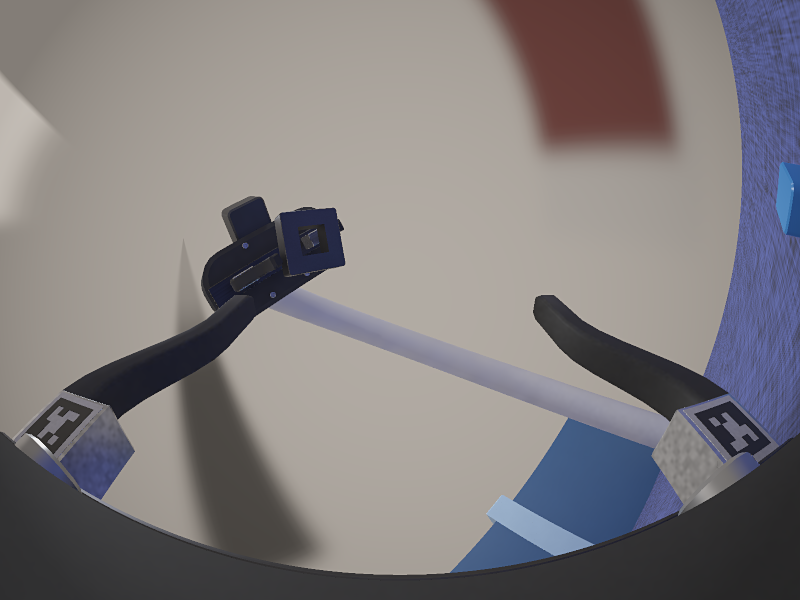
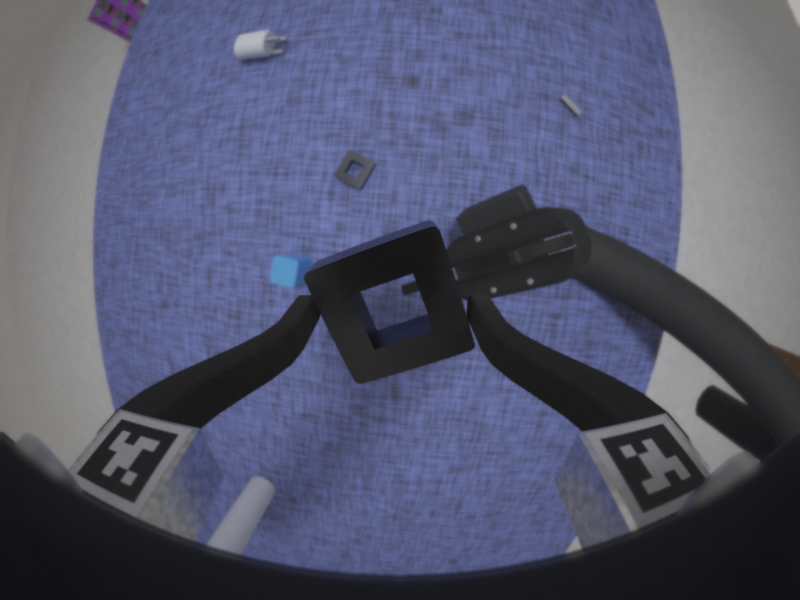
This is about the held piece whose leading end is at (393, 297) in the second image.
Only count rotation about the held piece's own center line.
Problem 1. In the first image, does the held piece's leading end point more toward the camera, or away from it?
toward

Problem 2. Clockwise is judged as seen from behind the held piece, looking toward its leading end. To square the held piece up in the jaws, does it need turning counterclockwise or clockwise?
clockwise

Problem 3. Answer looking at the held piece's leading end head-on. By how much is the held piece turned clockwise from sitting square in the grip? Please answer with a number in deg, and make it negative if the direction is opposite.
20
